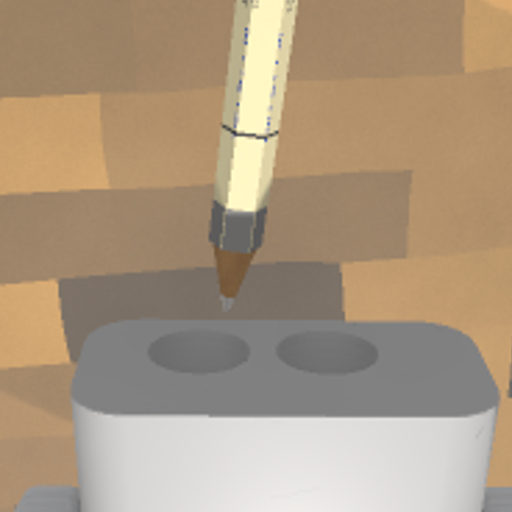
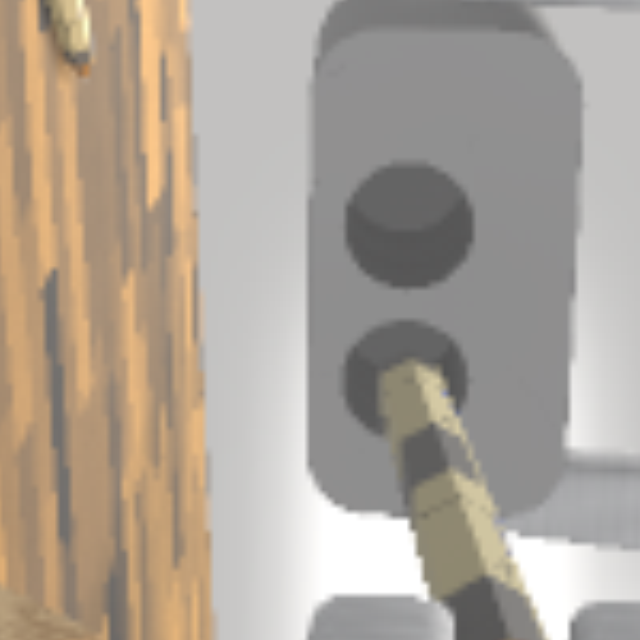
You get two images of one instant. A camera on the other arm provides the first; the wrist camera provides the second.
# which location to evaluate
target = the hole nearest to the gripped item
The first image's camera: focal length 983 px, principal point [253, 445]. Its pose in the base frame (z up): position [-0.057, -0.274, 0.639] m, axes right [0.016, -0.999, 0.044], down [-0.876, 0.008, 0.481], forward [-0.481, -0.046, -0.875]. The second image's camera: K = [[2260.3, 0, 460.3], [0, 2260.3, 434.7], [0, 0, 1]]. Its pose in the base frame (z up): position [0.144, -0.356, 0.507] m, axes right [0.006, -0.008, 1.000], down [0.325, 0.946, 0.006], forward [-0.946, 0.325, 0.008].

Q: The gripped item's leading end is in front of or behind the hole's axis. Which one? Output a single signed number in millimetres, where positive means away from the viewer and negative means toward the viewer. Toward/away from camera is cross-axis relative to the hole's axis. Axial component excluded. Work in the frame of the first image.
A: 0.5
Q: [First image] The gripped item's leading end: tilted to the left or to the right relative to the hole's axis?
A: left
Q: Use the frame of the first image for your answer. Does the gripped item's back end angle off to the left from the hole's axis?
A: no
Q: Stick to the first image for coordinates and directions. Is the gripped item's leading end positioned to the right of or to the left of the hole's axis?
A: right
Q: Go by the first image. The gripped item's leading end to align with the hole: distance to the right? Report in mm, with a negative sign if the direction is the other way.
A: -4.0
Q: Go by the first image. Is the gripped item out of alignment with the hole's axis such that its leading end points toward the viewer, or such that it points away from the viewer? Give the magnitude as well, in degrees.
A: 3° away
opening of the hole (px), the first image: [199, 350]
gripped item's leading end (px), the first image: [226, 310]
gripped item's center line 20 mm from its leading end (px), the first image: [243, 177]
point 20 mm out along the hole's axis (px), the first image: [197, 220]
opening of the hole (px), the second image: [405, 381]
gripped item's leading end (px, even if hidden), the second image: [401, 364]
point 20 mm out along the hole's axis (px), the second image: [408, 435]
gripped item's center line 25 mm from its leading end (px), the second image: [415, 407]
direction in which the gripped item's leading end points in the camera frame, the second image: [-0.09, -0.21, 0.97]
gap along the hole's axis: 6.2 mm
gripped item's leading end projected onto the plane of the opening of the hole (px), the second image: [401, 349]
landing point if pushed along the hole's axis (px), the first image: [226, 349]
